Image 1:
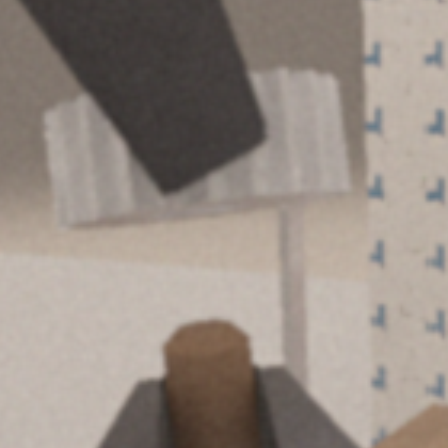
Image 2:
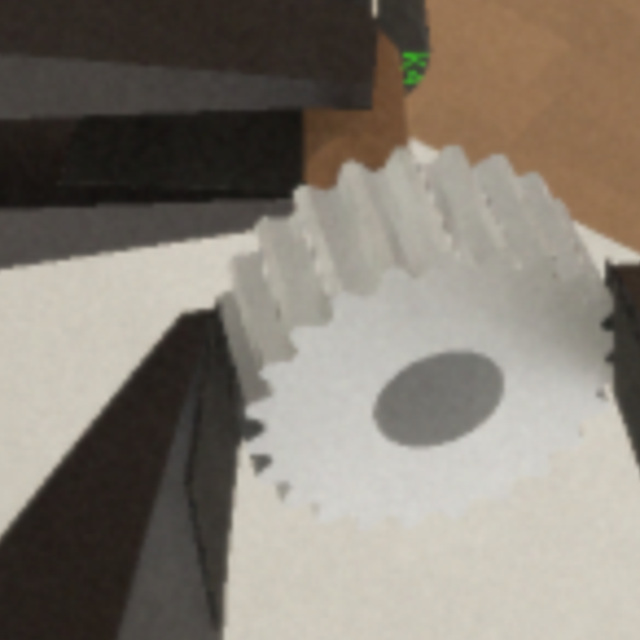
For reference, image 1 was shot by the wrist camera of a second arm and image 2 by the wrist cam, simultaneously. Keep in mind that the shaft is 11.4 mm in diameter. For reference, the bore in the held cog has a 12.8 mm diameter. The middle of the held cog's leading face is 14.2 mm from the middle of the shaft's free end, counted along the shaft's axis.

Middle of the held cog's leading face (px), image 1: (203, 211)
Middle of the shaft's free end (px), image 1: (204, 326)
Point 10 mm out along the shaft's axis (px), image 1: (196, 248)
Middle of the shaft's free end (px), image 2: (360, 189)
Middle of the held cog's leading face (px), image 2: (397, 295)
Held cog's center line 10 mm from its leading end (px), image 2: (426, 367)
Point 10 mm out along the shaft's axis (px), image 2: (365, 255)
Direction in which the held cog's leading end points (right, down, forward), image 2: [-0.34, -0.68, 0.65]
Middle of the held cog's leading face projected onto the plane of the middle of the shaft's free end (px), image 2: (388, 198)
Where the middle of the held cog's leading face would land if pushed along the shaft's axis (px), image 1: (215, 319)
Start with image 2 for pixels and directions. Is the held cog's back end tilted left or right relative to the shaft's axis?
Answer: Right
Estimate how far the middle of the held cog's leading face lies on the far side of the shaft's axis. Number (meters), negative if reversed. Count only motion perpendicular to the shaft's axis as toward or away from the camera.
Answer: 0.0017
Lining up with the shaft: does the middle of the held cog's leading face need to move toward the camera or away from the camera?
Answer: Toward
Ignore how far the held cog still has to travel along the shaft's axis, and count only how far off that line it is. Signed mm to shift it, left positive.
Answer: 2.8 mm
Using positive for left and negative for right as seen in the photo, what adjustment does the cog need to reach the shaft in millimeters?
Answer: +2.8 mm
